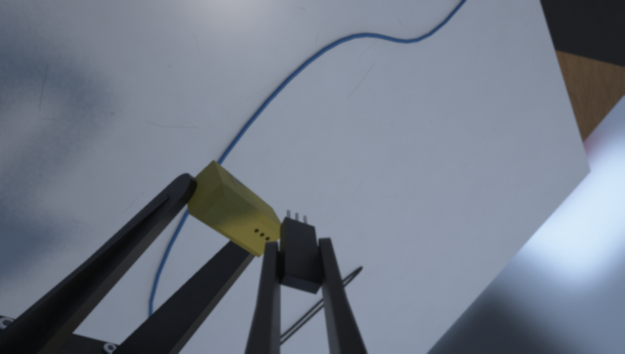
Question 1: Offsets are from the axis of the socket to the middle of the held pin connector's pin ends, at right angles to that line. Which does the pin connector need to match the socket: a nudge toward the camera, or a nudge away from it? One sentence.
It needs a nudge away from the camera.
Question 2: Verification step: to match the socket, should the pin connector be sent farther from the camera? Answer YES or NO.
YES
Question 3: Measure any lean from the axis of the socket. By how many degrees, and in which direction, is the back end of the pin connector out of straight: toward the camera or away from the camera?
11°, toward the camera
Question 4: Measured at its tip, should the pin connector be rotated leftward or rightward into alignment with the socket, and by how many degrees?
Leftward, 18°
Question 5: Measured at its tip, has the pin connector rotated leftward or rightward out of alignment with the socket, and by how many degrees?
Rightward, 18°
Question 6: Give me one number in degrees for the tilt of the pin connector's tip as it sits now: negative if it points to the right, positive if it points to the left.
-18°
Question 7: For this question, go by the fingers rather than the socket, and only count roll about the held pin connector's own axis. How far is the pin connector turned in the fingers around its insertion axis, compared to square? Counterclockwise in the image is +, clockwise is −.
-27°
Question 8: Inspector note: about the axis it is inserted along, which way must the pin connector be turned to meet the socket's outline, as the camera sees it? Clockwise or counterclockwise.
clockwise
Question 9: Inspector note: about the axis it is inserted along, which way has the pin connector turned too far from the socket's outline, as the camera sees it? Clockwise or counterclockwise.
counterclockwise
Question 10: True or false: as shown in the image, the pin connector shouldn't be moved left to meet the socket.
False
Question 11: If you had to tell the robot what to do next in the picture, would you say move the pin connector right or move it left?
I'd say move it left.
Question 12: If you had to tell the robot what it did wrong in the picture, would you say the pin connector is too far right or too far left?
I'd say it's too far right.
